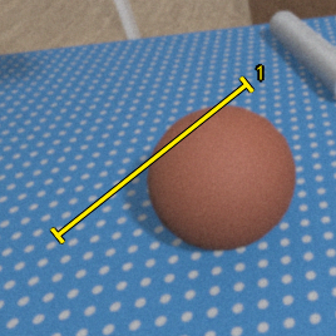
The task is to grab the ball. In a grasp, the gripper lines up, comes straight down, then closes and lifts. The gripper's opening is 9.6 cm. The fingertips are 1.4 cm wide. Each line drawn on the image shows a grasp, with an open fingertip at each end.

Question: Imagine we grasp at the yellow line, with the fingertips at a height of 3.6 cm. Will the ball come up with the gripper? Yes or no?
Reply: No
